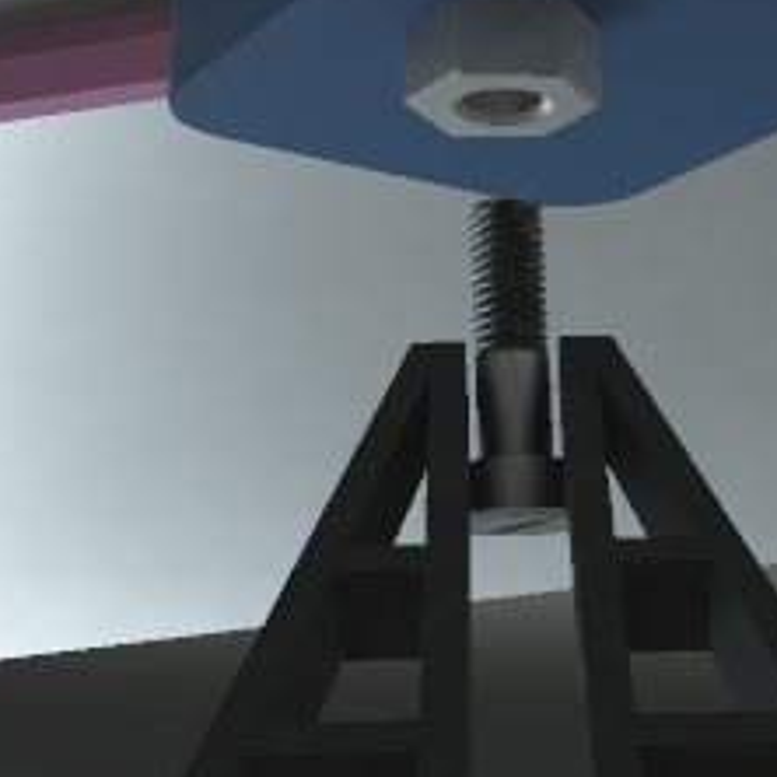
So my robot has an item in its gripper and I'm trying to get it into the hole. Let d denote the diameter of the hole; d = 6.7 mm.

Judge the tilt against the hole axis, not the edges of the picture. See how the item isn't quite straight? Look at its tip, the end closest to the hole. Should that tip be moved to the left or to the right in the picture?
Right
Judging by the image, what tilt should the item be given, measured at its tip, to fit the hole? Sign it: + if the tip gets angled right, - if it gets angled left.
2°
